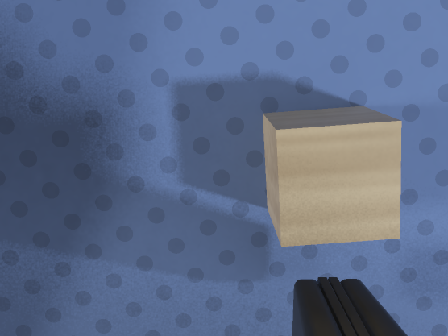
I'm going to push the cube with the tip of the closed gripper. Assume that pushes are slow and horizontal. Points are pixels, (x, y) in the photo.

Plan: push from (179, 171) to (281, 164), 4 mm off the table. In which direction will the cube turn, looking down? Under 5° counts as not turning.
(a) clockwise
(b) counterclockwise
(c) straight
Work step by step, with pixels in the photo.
In the photo, it goes mostly right.
The center of mass is at (325, 170). Projected to the push's height, it's at (317, 162).
The push's line passes through the center of mass.
Pushing right, through the center of mass, slides it with almost no turn.
Answer: c
